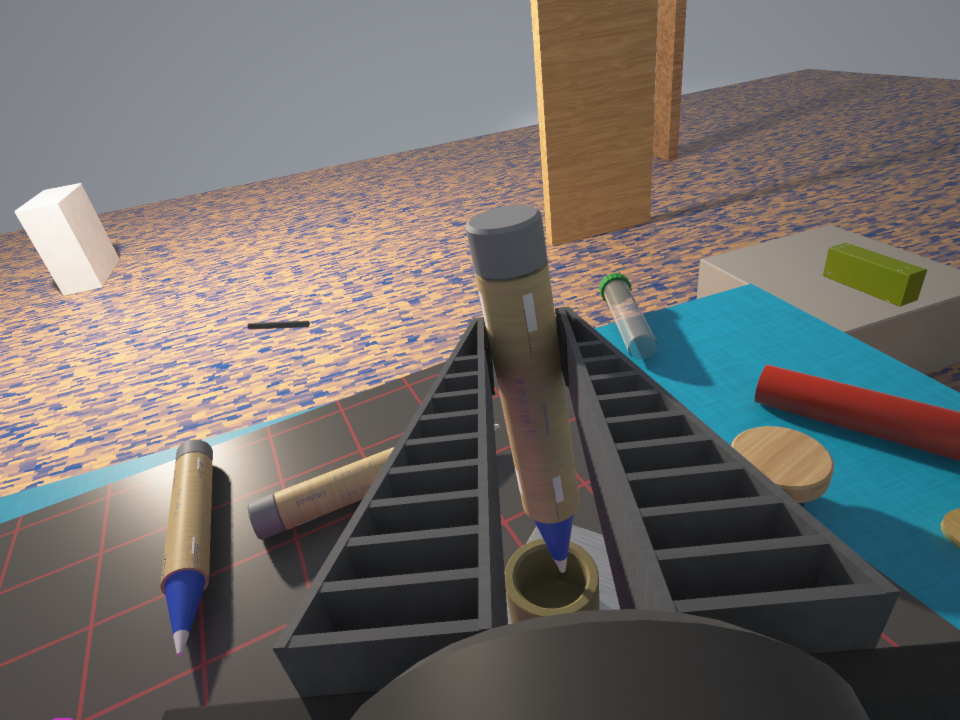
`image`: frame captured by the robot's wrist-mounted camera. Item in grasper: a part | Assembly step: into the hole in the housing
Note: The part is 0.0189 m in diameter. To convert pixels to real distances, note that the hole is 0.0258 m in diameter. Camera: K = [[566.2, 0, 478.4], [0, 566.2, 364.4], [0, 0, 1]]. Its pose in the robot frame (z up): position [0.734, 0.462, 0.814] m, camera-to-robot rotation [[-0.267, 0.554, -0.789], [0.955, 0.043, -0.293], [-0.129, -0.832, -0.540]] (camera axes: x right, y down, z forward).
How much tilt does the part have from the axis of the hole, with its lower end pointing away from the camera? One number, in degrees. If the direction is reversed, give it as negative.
-1.5
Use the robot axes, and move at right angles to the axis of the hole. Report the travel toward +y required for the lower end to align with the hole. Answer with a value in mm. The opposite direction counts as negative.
-4.2
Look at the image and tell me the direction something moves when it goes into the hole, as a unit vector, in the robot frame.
[0.00, 0.00, -1.00]
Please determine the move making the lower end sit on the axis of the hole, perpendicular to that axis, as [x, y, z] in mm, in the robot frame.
[1.2, -4.2, 0.0]
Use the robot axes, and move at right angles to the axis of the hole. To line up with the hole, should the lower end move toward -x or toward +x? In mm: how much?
1.2 mm +x
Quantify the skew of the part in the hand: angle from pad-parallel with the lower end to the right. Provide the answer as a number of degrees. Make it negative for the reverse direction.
3.4
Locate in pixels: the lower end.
(562, 570)
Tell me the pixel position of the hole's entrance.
(550, 574)
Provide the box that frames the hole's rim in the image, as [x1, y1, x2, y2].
[515, 545, 586, 606]
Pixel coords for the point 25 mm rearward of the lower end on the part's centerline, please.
(554, 522)
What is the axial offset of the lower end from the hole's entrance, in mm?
1.9
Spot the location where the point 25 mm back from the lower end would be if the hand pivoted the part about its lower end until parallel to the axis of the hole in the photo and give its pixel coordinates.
(559, 523)
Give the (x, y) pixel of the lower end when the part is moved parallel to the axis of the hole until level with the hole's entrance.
(562, 573)
